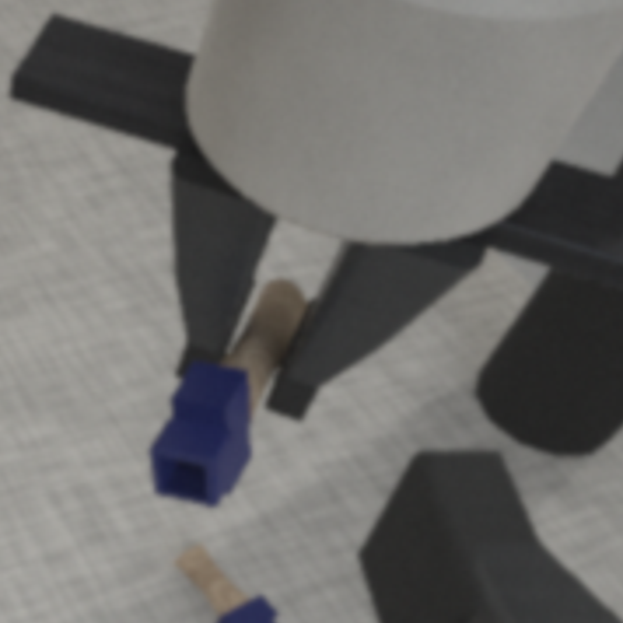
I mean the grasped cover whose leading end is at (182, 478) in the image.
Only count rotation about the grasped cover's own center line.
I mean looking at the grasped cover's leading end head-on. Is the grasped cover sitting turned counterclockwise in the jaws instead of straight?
yes

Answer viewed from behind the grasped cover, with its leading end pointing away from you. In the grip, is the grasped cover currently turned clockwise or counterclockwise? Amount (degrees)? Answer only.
clockwise, 19.4 degrees

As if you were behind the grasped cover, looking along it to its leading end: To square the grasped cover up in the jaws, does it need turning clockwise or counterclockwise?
counterclockwise

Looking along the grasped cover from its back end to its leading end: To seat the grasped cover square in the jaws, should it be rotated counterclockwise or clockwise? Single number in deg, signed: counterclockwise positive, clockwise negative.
19.4
